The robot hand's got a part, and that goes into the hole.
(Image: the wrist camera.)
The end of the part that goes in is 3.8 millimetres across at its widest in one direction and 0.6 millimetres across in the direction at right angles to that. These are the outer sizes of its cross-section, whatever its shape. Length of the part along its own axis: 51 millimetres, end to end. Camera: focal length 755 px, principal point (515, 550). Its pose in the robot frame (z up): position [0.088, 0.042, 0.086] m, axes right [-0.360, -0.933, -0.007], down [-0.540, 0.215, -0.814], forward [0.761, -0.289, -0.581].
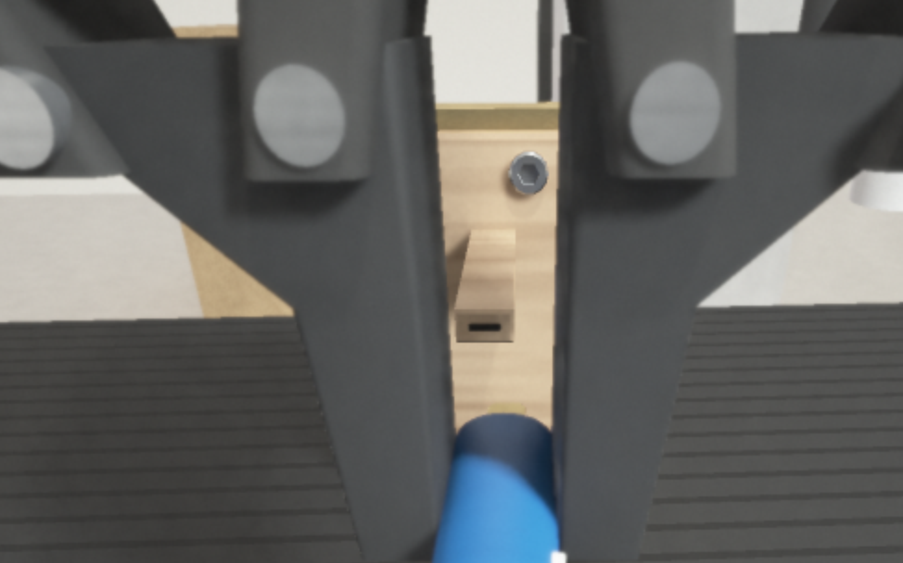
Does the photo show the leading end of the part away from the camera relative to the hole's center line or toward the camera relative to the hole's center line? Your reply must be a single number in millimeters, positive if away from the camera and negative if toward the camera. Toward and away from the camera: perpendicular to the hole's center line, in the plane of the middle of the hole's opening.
0.8

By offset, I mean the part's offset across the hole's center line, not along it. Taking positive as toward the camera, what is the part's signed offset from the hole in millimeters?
-0.8 mm

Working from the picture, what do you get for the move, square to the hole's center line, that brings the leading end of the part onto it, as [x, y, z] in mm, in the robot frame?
[1.1, 2.8, 1.0]
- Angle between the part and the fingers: 90 degrees
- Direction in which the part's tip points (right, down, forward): [0.02, -0.58, 0.81]
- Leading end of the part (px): (506, 404)
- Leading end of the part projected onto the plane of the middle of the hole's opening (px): (509, 335)
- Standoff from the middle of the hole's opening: 20.3 mm
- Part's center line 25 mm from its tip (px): (497, 544)
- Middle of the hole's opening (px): (484, 327)

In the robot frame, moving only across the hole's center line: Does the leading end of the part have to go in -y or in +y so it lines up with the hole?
+y
